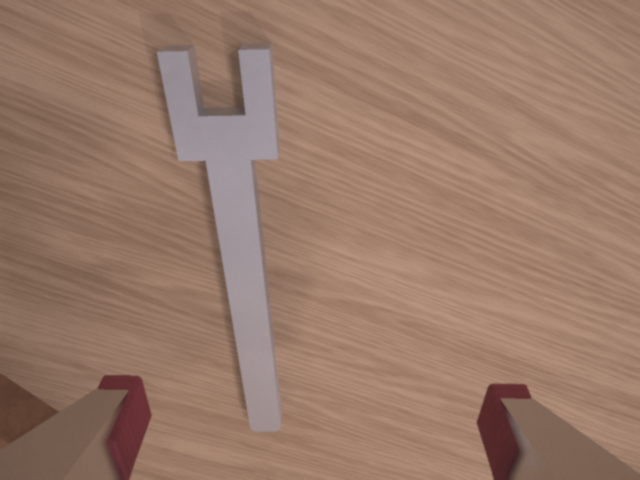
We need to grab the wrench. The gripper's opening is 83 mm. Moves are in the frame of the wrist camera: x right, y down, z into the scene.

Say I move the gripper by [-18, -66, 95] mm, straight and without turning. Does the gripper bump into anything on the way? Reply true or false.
true
